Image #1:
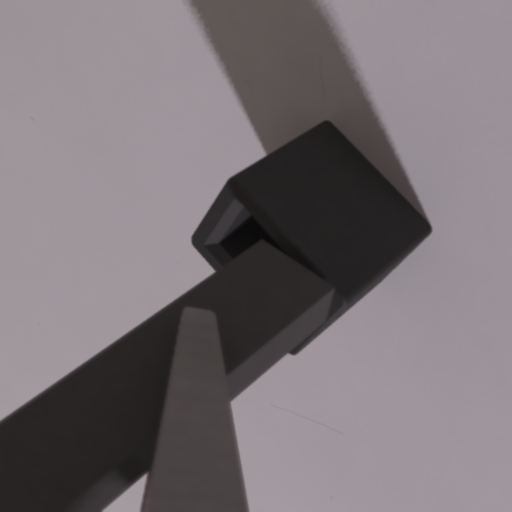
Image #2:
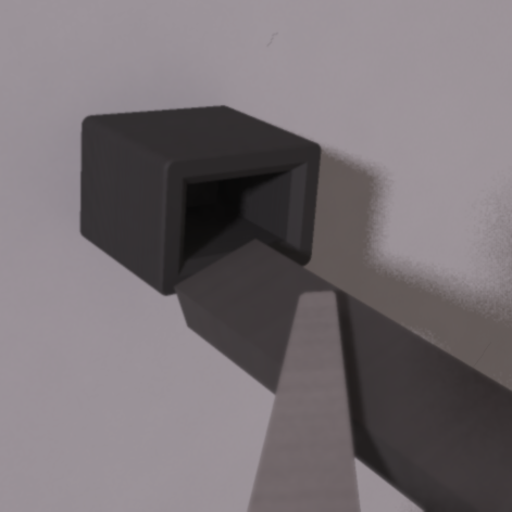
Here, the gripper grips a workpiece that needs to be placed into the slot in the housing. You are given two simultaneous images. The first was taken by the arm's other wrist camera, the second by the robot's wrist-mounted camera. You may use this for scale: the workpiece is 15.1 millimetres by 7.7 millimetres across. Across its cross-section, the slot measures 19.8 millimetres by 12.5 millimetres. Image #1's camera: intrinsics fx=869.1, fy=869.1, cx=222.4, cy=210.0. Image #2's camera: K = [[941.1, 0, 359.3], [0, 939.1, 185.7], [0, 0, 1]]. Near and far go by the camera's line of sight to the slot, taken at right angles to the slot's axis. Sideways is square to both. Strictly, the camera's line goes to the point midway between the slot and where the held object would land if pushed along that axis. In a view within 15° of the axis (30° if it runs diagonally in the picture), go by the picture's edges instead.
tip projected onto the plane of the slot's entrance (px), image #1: (305, 270)
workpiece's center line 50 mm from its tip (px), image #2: (448, 436)
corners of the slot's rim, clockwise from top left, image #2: (192, 187), (298, 172), (292, 244), (188, 264)
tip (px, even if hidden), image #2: (218, 280)
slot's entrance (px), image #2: (245, 217)

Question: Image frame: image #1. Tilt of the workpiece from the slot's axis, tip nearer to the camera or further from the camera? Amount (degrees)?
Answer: further, 0.7 degrees

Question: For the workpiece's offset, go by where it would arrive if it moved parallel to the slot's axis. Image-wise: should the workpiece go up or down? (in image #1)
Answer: Up

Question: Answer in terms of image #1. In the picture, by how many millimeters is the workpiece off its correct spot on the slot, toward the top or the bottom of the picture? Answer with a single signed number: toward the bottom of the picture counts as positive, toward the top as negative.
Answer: +4.6 mm

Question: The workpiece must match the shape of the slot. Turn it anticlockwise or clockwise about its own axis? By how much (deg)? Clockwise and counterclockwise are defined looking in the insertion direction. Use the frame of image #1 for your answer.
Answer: clockwise, 20.5 degrees

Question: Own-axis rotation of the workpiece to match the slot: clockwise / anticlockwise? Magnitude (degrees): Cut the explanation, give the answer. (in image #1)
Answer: clockwise, 20.5 degrees
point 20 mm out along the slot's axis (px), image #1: (183, 327)

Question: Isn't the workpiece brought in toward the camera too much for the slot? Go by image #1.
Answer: Yes

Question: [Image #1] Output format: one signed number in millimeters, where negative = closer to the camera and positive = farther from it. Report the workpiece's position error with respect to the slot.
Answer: -9.4
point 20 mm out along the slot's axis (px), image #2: (323, 260)
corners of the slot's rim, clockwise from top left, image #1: (238, 209), (316, 295), (285, 328), (212, 247)
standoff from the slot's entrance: 2.5 mm
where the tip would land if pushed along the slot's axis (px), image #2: (210, 274)
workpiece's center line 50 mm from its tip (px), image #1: (63, 456)
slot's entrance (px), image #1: (261, 270)
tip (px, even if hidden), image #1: (296, 277)

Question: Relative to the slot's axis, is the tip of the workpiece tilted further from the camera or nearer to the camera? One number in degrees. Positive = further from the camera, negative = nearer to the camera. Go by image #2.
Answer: -0.4
